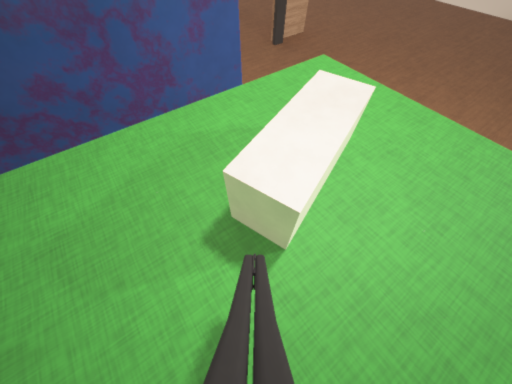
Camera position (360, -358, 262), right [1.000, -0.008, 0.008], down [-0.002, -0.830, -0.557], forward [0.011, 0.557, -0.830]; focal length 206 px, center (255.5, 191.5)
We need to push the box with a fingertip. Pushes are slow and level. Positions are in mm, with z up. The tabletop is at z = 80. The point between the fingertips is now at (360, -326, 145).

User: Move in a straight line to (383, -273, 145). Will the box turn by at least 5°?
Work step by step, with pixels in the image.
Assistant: The push goes from (254, 260) to (286, 184).
In the image, it goes mostly up.
The center of mass is at (304, 150). Projected to the push's height, it's at (311, 126).
The push's line passes through the center of mass.
Pushing up, through the center of mass, slides it with almost no turn.
Answer: No.

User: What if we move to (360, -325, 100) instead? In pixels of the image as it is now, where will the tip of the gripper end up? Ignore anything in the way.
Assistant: (254, 277)

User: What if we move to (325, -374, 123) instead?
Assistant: (187, 368)
